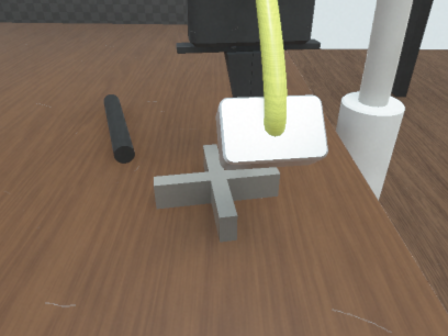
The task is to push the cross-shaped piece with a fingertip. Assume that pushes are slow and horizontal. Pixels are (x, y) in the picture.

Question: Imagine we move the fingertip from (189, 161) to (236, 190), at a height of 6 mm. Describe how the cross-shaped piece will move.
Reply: It slides, and turns clockwise by about 30° (seen from above).
